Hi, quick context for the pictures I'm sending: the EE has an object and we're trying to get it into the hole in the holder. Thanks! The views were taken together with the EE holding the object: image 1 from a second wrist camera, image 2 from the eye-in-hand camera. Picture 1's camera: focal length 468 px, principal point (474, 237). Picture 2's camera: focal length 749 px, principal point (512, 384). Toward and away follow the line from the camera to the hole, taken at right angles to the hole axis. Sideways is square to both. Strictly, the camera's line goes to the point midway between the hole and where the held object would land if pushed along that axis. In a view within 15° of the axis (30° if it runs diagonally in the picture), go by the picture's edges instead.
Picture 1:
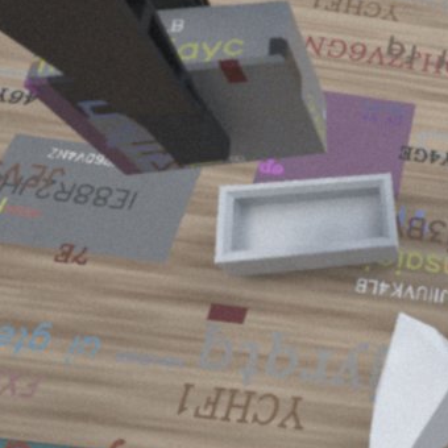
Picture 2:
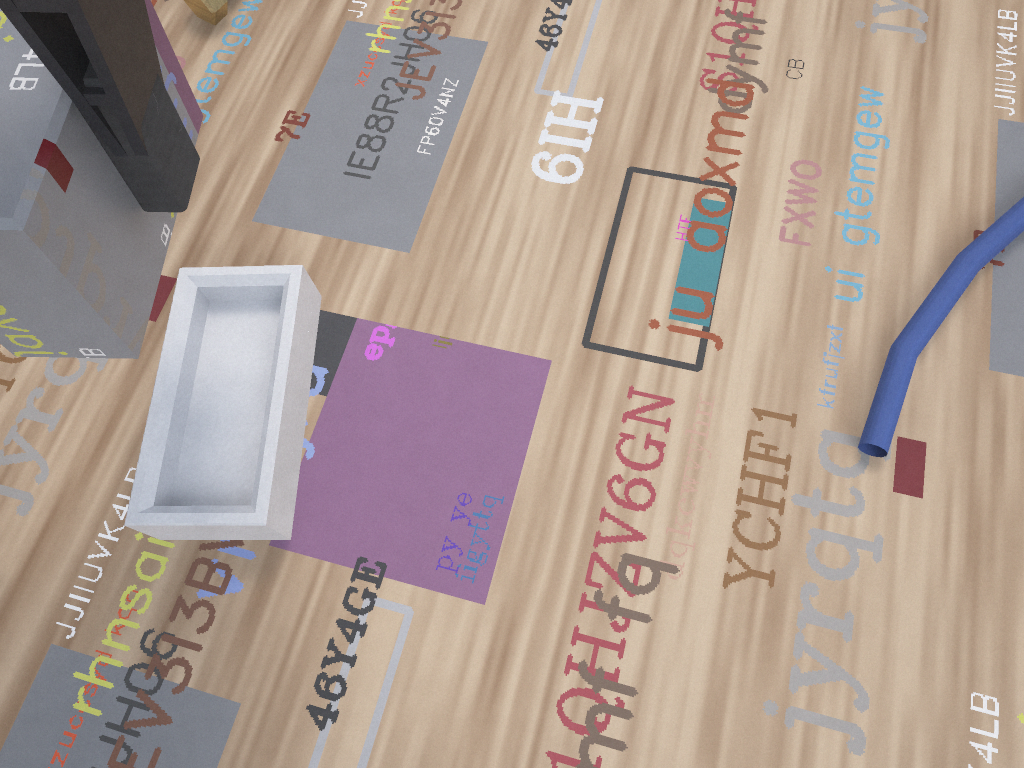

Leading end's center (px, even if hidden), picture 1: (232, 138)
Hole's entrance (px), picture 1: (307, 215)
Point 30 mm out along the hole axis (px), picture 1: (284, 172)
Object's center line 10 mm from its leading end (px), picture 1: (214, 112)
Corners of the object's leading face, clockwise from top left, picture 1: (143, 124), (323, 105), (323, 152), (132, 174)
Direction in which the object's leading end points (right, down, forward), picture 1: [-0.02, 0.45, 0.89]
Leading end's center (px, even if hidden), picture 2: (120, 229)
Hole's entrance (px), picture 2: (218, 385)
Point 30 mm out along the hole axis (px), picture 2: (148, 322)
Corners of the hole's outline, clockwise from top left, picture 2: (193, 282), (280, 280), (247, 503), (148, 503)
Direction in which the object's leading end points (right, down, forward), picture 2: [-0.02, 0.45, 0.89]
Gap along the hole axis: 46.3 mm
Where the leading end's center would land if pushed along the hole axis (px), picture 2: (233, 348)
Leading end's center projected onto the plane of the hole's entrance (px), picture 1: (281, 212)
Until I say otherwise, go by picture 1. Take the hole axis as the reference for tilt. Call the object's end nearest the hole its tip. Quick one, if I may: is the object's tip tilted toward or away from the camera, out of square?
Toward
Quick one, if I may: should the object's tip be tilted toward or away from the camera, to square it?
Away
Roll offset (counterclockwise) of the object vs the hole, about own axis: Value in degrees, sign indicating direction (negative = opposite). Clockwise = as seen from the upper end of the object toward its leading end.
0
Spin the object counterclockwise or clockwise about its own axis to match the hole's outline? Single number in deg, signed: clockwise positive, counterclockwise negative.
0
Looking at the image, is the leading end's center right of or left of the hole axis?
Left
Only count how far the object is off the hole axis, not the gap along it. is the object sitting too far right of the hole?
no
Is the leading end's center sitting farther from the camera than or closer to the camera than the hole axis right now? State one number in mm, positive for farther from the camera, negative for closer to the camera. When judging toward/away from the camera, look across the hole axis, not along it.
5.7
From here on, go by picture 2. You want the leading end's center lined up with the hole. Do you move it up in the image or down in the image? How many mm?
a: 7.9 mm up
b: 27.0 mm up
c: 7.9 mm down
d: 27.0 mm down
c
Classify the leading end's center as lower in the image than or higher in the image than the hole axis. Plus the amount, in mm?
7.9 mm higher
